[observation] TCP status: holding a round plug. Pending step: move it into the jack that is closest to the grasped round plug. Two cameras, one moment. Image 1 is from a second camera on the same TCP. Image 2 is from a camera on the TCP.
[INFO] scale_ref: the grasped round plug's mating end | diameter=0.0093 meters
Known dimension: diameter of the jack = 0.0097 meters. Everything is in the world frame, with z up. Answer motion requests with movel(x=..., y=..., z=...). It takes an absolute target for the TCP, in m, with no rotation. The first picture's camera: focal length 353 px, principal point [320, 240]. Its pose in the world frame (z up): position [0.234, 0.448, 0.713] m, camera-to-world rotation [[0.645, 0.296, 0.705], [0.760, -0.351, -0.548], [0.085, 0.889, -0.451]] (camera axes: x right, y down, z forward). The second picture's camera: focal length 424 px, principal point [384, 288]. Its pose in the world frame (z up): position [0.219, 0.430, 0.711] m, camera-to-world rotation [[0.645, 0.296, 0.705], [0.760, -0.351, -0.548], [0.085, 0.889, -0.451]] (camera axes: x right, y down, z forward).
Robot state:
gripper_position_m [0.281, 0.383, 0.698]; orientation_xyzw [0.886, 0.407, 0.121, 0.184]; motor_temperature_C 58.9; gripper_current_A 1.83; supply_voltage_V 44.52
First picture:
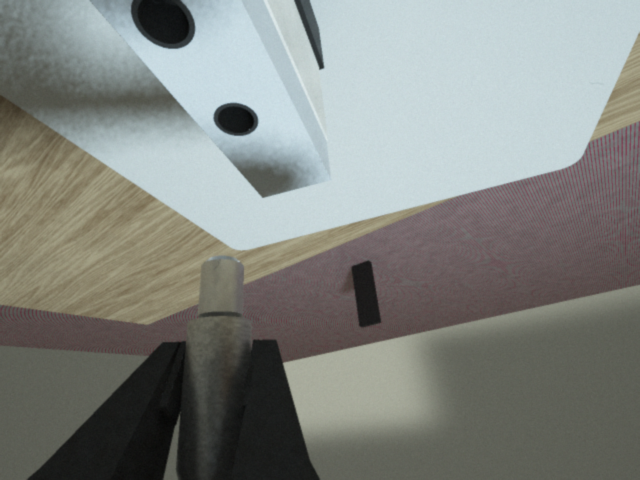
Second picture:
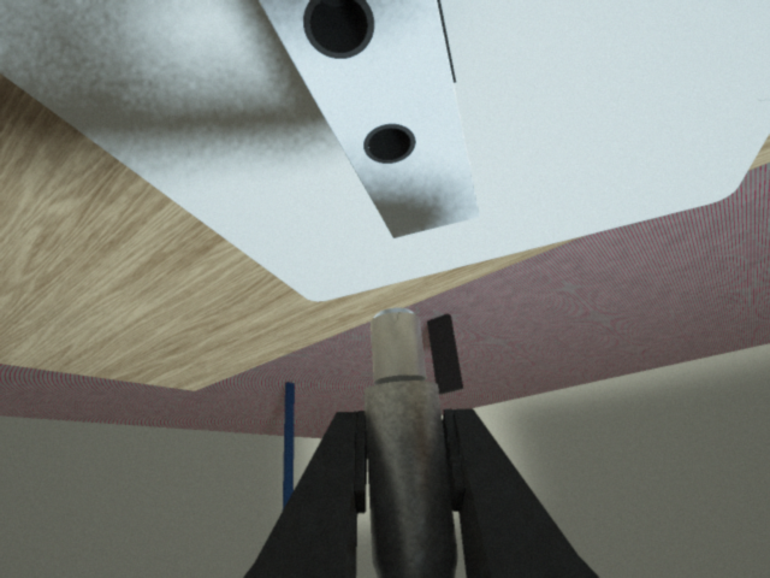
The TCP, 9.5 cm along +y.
movel(x=0.281, y=0.478, z=0.698)
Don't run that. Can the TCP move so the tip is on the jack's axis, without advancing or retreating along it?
movel(x=0.281, y=0.387, z=0.698)
